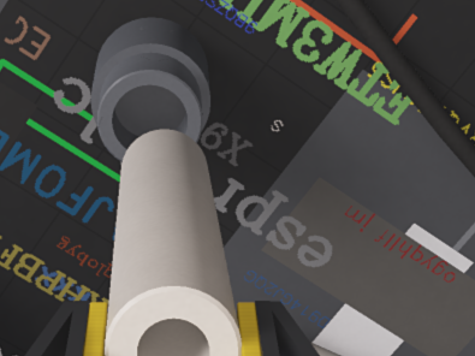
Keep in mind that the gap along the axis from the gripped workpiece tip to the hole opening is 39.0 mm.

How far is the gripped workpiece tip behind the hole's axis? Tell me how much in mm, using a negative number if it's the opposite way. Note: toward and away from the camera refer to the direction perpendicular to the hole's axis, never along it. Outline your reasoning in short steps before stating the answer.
Leading end at (164,172), hole at (149,121)
Gap along the axis ≈ 39.0 mm
Pushed straight in, it lands at (165,101)
Its miss has a component of 20.2 px toward the viewer
Scale that way ≈ 4.48 px/mm
Offset = 20.2 / 4.48 = 4.5 mm
Answer: -4.5

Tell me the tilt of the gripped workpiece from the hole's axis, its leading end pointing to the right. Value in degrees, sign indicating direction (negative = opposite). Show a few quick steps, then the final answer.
Leading end at (164,172)
50 mm back along its center line: (168,250)
If it were straight, that would be at (162,299)
The difference has a component of 4.0 px to the right
At about 6.75 px/mm, that's 4.0 / 6.75 = 0.6 mm
Its rear end leans asin(0.6 / 50) = 1° that way, so its leading end points to the left
Answer: -1

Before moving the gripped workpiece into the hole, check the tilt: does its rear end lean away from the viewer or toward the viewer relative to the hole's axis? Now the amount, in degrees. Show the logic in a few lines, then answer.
If it were straight, the gripped workpiece would be seen about 22° from end-on
It's seen about 13° from end-on
Its rear end leans 22 - 13 = 9° toward the viewer, so its leading end points away from the viewer
Answer: toward, 9 deg
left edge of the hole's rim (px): (111,120)
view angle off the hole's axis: 20 deg
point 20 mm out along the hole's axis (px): (148,156)
